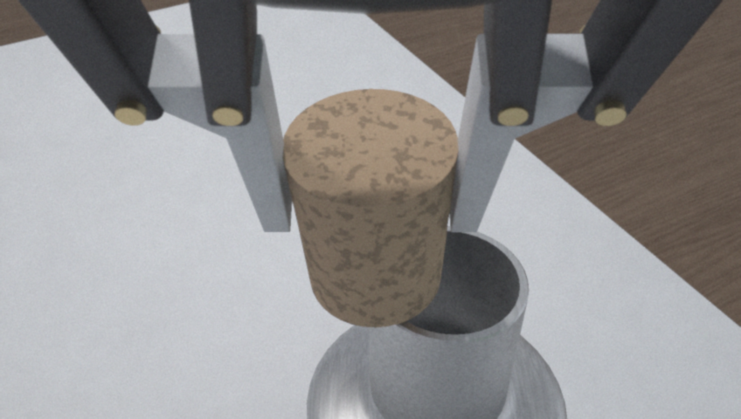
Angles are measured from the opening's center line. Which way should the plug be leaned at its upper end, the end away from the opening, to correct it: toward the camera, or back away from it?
Back away from it
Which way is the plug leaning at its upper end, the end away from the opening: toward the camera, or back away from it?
Toward the camera
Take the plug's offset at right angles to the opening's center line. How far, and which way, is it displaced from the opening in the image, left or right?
17 mm left
